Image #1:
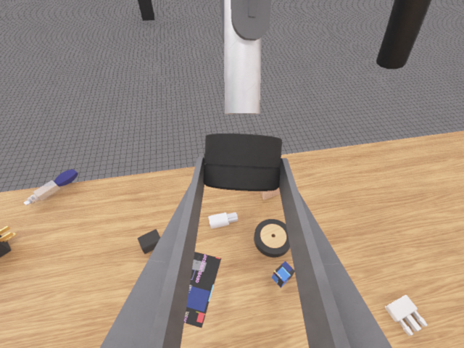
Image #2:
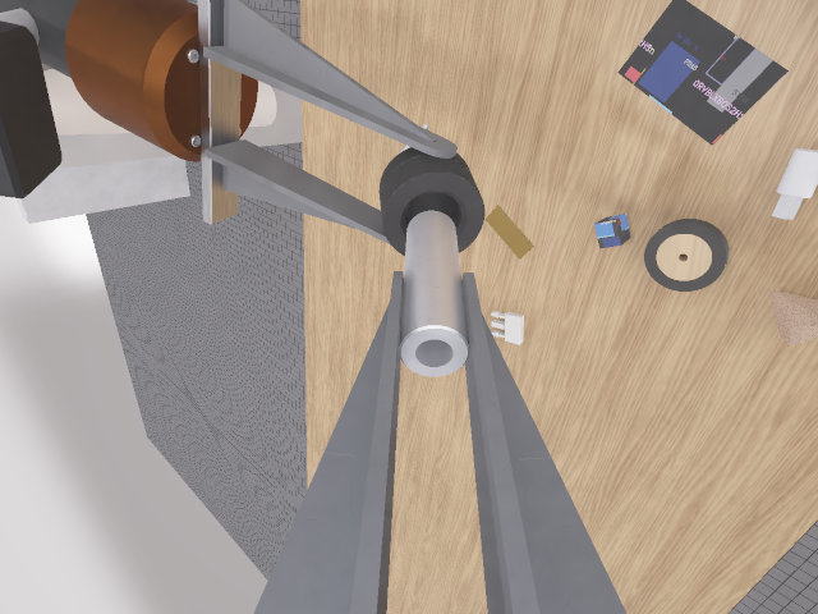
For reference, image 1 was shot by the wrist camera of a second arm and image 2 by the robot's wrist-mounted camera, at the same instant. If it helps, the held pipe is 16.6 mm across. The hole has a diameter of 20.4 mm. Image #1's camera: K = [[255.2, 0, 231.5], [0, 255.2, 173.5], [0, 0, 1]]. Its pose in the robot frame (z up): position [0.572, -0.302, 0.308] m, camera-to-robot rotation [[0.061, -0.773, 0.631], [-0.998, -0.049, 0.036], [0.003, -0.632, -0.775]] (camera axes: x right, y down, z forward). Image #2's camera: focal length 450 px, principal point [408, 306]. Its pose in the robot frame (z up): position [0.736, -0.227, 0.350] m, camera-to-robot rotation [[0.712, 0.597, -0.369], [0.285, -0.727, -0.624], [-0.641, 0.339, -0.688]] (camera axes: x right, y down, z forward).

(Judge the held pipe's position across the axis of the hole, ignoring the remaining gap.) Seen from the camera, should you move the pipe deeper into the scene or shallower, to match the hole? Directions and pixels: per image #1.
Deeper

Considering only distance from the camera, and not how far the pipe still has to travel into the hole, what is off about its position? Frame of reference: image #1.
It is too close to the camera

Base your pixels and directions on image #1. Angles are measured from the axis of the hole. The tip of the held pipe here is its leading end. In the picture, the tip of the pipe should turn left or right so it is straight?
left

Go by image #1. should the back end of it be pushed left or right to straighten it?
right

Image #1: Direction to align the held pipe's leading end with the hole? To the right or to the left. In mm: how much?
1.3 mm right

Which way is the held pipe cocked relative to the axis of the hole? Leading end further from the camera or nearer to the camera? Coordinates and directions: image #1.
further
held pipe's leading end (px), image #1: [242, 113]
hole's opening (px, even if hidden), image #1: [243, 137]
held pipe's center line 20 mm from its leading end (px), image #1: [242, 68]
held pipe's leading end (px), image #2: [431, 233]
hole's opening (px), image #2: [434, 220]
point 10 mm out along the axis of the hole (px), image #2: [438, 236]
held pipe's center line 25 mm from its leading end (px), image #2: [432, 274]
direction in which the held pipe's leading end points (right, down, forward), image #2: [0.03, -0.61, 0.79]
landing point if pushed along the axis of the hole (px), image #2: [427, 215]
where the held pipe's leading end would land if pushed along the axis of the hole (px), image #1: [240, 137]
